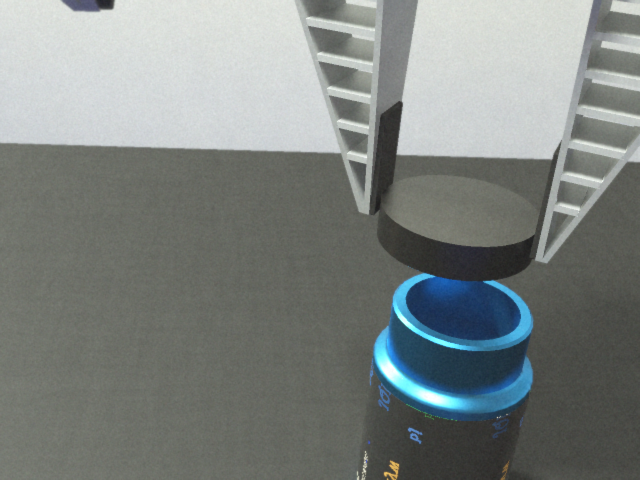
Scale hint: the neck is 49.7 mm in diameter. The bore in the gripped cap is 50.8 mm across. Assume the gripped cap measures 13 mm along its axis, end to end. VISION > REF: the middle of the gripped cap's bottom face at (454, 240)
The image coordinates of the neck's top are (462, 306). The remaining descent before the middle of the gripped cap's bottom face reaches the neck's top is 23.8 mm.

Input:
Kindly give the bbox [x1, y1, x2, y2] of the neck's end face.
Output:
[396, 271, 530, 346]
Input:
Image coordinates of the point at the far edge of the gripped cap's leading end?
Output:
(460, 208)
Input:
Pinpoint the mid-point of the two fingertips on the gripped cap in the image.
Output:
(455, 226)
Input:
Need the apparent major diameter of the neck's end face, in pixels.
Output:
137
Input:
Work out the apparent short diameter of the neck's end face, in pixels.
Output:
71
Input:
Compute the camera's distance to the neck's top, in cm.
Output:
27.5 cm
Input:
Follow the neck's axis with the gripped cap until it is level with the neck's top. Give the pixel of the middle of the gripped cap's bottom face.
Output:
(443, 298)
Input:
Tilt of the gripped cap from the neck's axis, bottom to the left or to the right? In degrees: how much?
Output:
0.0 degrees
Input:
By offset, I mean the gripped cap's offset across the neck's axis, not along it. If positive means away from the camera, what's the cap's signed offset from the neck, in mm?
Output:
+2.4 mm
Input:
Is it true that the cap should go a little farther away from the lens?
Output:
No
